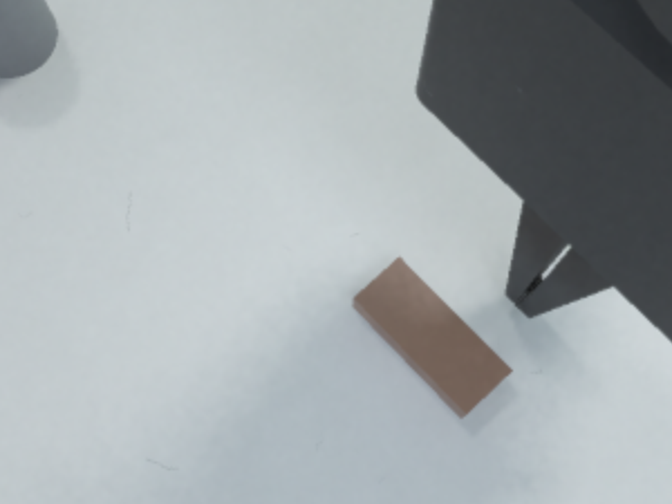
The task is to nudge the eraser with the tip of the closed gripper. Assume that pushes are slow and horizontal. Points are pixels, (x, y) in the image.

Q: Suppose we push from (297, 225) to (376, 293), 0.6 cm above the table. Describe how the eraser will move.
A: It slides along with almost no turn.
